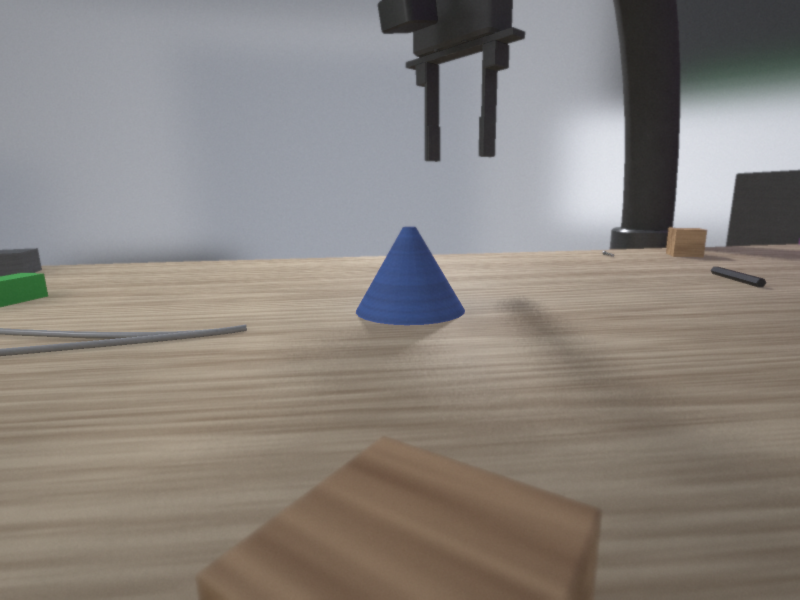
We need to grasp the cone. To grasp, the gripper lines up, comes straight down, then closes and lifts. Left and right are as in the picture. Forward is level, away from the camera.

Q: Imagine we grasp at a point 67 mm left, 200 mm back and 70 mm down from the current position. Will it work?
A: No.
